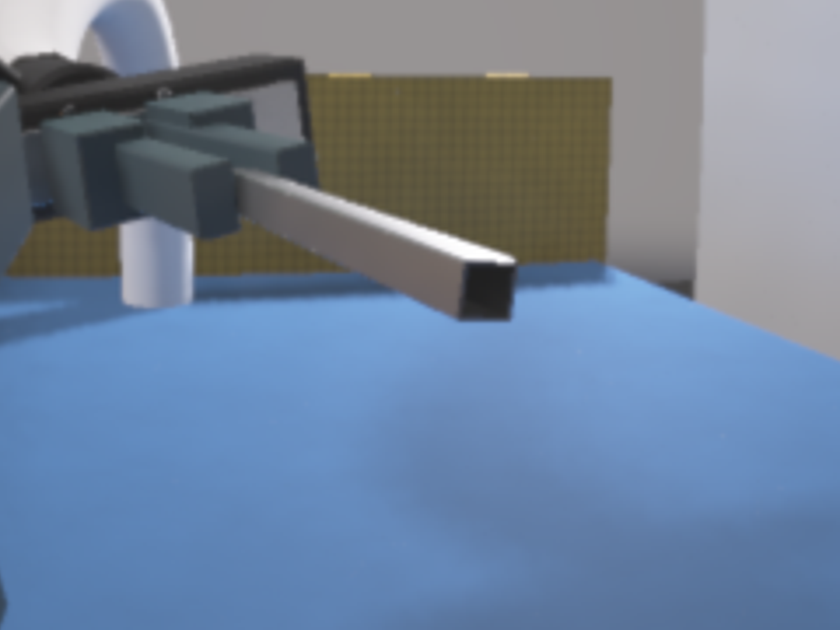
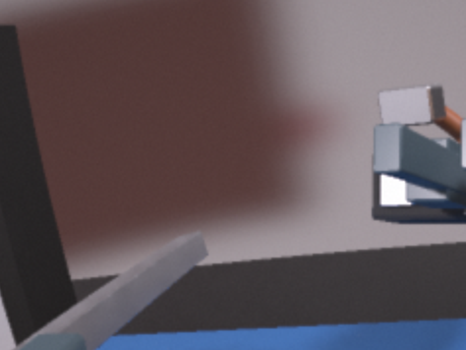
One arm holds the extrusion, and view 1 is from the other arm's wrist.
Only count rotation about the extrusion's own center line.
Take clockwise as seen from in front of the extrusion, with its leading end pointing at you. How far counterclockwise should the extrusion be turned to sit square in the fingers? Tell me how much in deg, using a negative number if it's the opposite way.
15
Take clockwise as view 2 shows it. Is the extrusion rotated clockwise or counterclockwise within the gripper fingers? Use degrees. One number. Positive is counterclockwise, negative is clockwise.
15
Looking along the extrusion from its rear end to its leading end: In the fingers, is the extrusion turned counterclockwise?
Yes
